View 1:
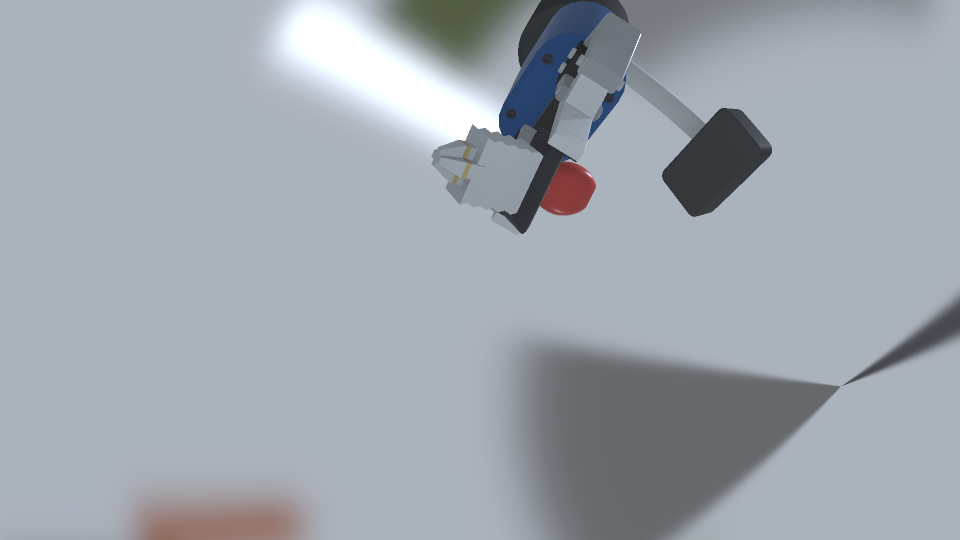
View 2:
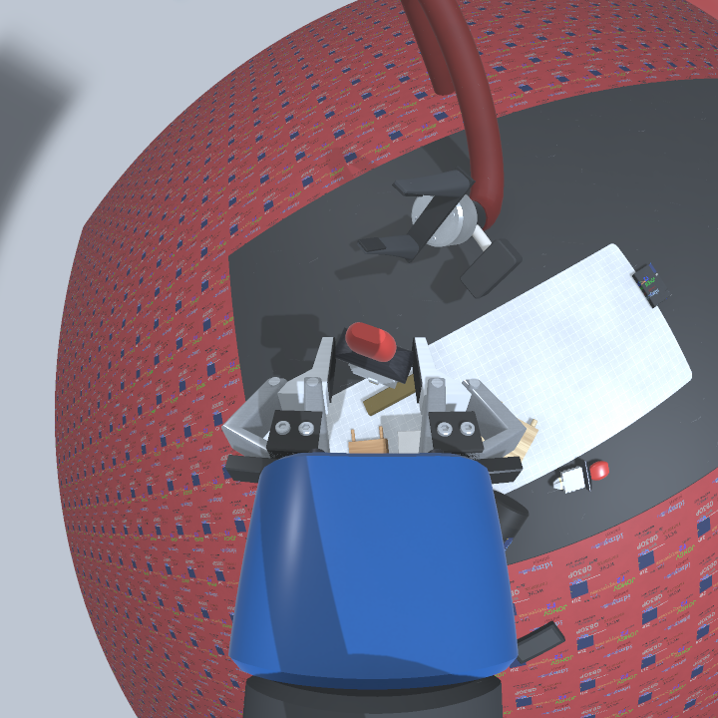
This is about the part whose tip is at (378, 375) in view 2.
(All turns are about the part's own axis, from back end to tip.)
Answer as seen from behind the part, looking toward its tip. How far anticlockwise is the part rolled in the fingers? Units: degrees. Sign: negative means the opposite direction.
-22
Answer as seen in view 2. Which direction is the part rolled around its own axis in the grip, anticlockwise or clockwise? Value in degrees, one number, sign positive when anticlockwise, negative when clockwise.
-22
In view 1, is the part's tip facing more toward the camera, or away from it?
Toward
